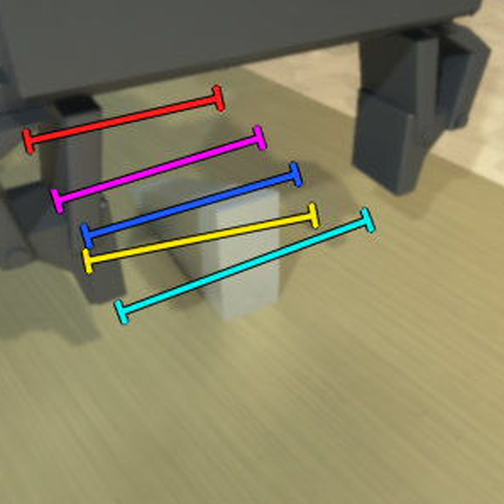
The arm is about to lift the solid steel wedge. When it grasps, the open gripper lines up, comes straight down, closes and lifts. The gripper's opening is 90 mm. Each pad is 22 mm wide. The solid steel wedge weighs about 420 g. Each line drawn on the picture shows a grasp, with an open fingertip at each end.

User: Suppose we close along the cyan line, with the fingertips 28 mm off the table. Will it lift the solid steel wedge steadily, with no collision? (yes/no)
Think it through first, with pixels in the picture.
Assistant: Open fingertips: (121, 312) and (367, 220)
Way in: clear.
The fingers overlap it by 19 mm from their tips.
Width at the pads: 21 mm
Once gripped, the pads press on it head-on.
Weight: about 420 g
Center of mass: (207, 227), 33 mm horizontally from the middle of where it's gripped
The pads can hold that.
Answer: yes
